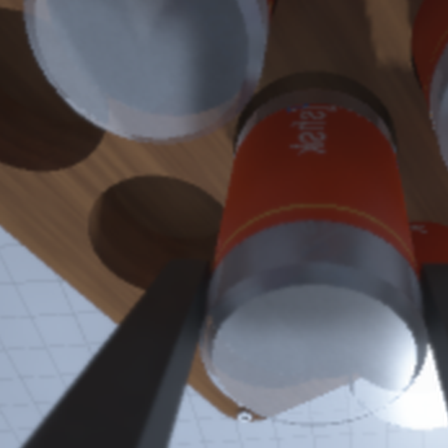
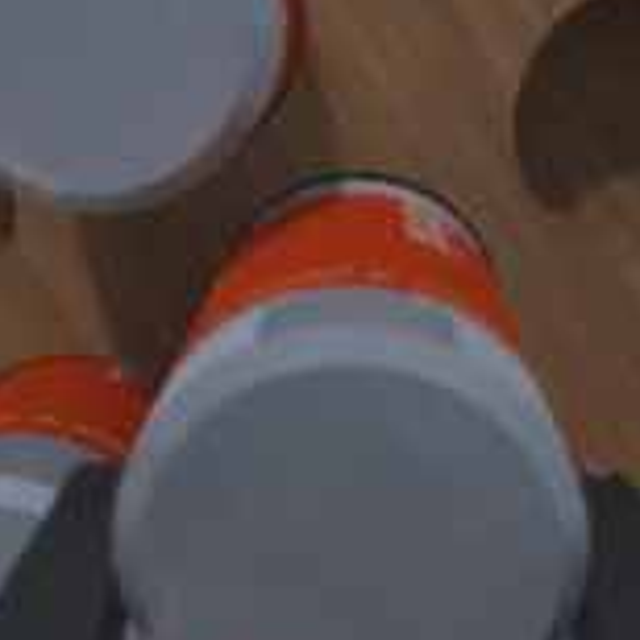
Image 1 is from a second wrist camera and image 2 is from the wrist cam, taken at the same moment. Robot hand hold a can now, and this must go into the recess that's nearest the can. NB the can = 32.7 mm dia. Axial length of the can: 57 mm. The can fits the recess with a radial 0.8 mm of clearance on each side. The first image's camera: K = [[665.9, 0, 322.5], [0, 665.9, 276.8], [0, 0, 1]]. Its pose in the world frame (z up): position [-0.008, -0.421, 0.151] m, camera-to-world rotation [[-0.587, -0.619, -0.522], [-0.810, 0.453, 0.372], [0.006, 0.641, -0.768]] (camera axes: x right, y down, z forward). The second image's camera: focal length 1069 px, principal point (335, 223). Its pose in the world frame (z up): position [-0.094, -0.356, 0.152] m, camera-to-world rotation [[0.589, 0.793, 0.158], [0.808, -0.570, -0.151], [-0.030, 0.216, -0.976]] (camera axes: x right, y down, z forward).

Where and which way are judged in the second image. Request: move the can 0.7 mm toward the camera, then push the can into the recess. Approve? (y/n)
No. That move goes the wrong way. Move the can 0.7 mm away from the camera. Then slide it straight in.
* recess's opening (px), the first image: (315, 150)
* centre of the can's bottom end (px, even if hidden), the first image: (315, 159)
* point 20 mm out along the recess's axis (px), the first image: (314, 203)
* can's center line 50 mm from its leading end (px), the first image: (314, 327)
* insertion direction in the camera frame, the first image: [-0.01, -0.64, 0.77]
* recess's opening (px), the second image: (357, 310)
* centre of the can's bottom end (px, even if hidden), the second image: (357, 311)
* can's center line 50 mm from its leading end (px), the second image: (350, 515)
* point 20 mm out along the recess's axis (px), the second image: (356, 367)
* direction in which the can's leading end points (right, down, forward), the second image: [0.03, -0.22, 0.98]
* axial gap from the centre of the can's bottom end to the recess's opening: 2.5 mm
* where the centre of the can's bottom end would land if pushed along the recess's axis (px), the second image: (357, 305)
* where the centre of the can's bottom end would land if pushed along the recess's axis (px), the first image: (315, 153)
